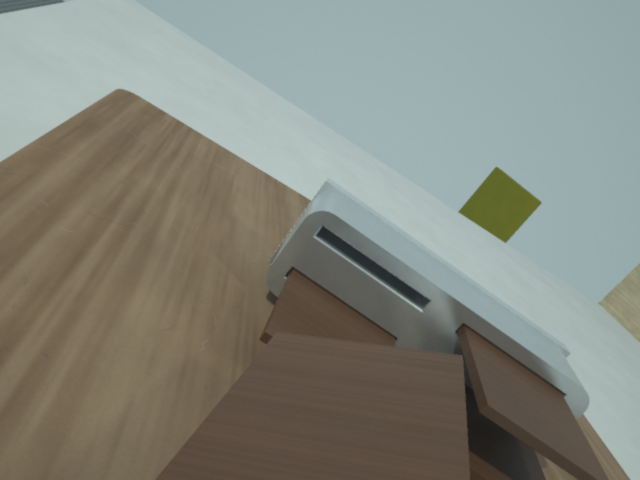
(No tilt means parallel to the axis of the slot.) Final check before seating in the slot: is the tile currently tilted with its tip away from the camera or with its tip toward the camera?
It is tilted with its tip 6° away from the camera.

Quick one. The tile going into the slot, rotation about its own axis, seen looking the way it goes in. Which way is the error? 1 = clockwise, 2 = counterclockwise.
2

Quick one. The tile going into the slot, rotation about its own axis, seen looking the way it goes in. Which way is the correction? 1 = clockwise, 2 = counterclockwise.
1

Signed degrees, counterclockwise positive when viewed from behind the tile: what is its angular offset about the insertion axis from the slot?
+34

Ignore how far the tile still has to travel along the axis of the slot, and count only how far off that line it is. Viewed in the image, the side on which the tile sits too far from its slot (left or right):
Left

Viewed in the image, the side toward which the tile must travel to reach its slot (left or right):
Right

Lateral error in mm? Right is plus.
-1.2 mm

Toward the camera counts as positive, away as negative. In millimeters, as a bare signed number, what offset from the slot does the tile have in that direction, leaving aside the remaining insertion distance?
2.7

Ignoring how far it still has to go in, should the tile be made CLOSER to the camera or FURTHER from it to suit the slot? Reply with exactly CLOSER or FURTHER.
FURTHER

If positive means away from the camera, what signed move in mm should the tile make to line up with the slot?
+2.7 mm

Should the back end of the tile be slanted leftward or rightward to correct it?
It should be slanted rightward.
